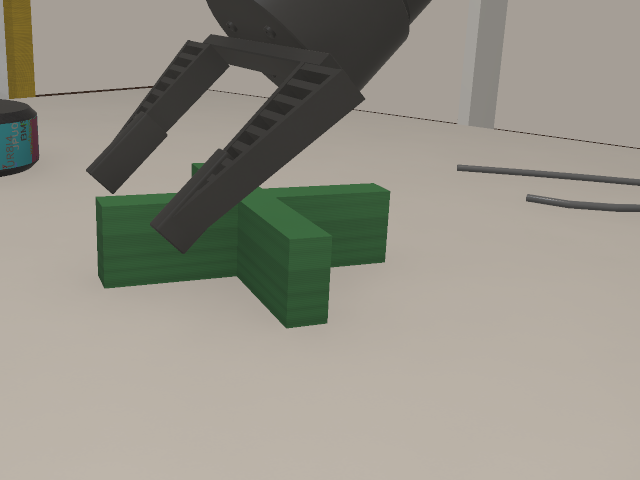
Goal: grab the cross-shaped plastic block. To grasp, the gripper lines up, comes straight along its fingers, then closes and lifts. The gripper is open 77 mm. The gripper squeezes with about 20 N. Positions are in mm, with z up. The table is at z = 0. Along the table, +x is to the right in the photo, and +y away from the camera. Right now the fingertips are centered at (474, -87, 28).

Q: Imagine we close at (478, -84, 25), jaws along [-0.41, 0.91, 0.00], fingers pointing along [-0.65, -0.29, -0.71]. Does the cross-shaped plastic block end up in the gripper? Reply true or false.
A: true
